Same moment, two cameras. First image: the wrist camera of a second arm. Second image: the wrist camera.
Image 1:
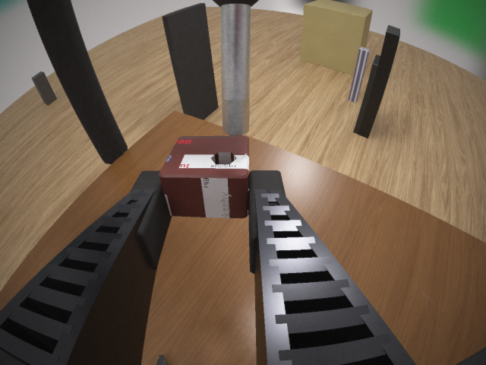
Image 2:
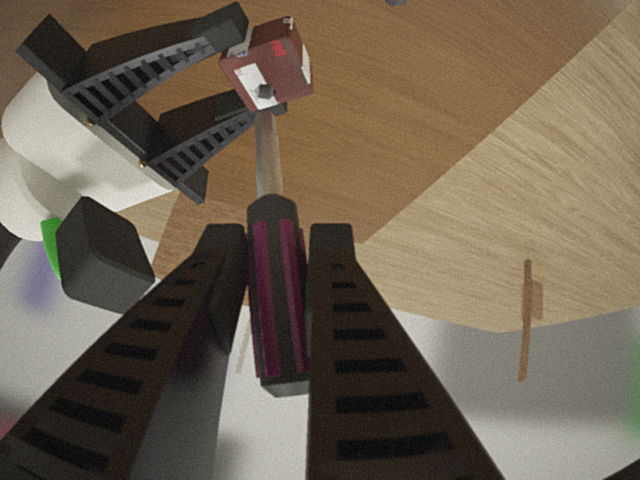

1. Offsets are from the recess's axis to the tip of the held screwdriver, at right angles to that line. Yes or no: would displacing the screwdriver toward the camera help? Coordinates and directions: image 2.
Yes
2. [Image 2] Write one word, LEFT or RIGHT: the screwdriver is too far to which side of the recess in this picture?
RIGHT
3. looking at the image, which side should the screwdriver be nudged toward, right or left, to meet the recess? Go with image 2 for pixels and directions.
left
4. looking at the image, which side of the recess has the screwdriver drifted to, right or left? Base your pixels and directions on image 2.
right
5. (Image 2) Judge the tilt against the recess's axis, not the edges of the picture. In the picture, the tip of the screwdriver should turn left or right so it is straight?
right
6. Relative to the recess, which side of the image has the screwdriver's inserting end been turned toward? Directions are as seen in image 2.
Left
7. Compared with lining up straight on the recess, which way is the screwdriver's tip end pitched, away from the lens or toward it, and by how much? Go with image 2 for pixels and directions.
Away from the lens, 3°
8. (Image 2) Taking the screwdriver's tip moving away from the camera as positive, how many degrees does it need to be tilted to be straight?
-3°
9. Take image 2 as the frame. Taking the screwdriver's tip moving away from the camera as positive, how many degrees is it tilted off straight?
3°
